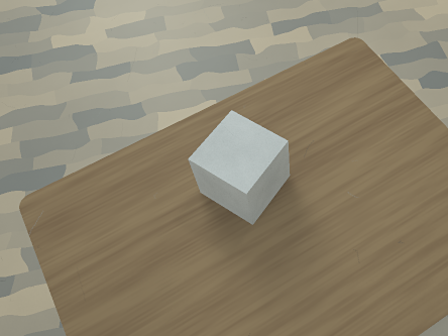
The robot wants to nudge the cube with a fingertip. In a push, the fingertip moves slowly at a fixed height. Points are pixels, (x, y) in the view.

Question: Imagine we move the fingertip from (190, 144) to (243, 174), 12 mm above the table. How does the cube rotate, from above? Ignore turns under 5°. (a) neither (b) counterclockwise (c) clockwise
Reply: a
